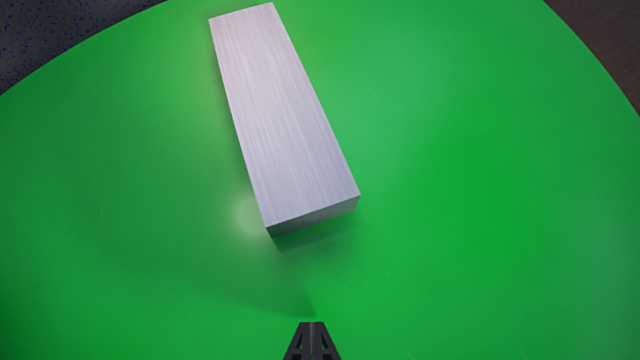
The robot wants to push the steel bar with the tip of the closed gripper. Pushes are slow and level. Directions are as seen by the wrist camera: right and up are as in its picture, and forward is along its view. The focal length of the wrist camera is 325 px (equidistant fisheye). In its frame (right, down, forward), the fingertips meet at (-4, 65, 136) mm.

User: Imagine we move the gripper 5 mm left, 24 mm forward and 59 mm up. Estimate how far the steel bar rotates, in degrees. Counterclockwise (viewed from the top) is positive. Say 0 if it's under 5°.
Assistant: 0
